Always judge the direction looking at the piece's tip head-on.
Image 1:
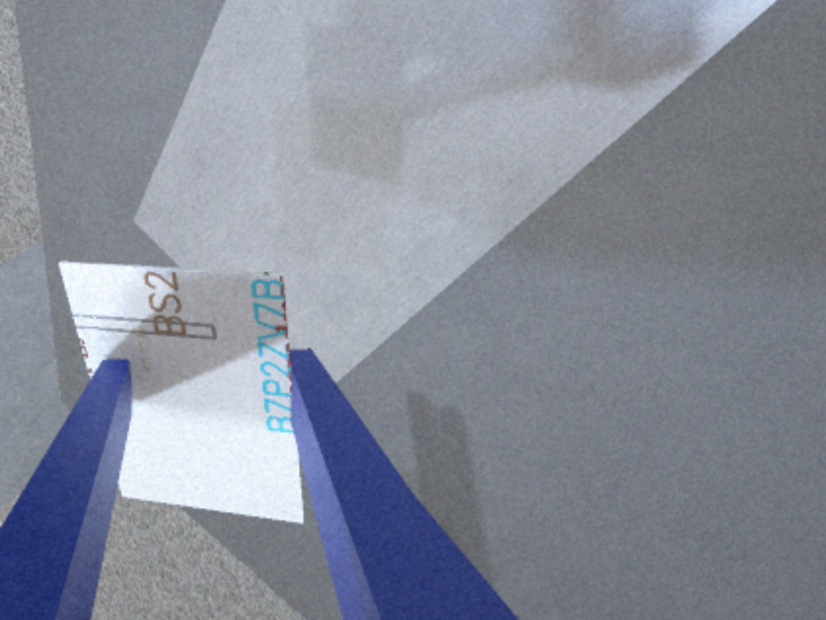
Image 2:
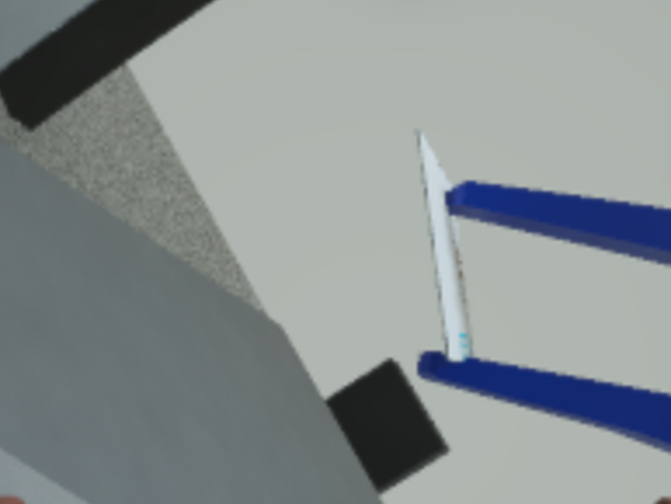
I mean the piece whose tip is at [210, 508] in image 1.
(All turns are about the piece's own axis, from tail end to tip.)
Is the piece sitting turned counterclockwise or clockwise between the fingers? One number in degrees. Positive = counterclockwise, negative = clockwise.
15.7
